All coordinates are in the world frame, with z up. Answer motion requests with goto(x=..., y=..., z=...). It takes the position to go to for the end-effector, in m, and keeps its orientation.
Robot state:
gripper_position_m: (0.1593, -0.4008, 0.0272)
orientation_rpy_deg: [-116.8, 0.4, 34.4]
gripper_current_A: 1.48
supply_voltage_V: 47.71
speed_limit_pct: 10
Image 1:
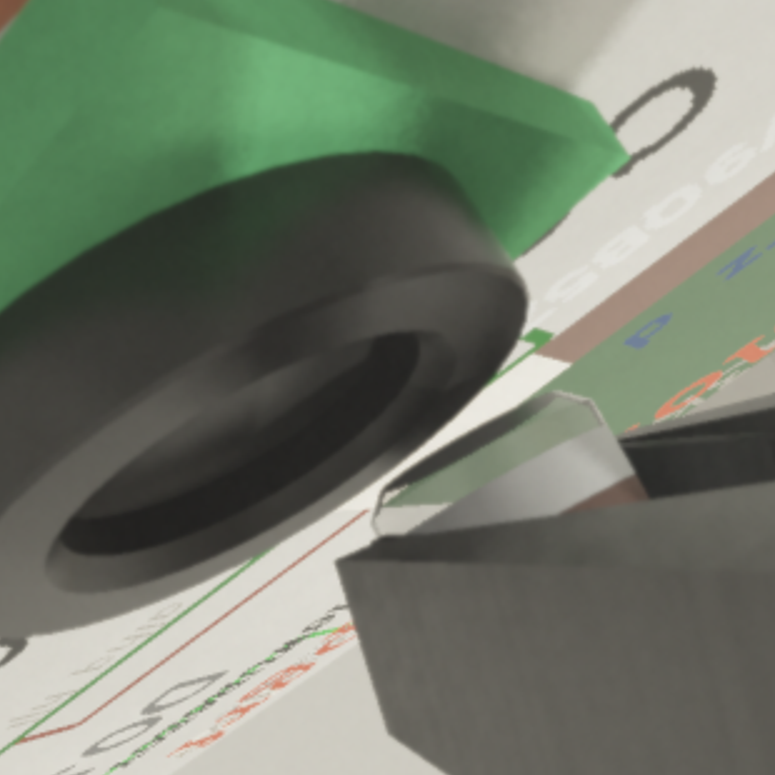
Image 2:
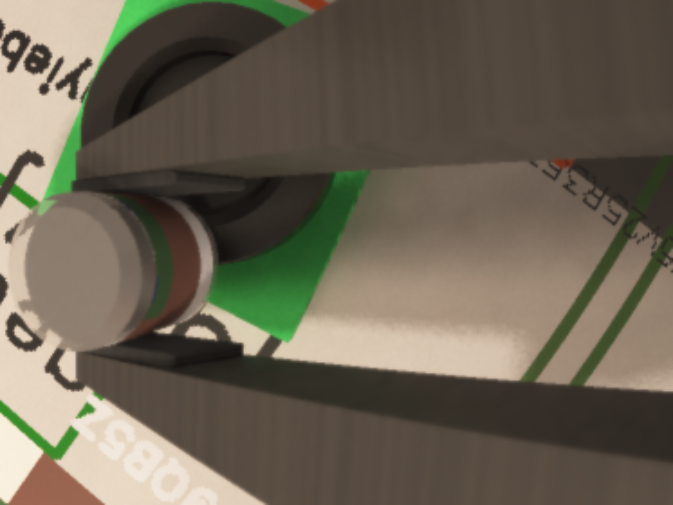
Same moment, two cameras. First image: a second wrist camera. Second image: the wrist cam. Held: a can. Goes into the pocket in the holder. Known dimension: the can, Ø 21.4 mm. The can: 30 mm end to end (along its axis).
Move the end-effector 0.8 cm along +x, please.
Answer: goto(x=0.1673, y=-0.4008, z=0.0272)
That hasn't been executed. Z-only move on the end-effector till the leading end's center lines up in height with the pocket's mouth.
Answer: goto(x=0.1593, y=-0.4008, z=0.0249)
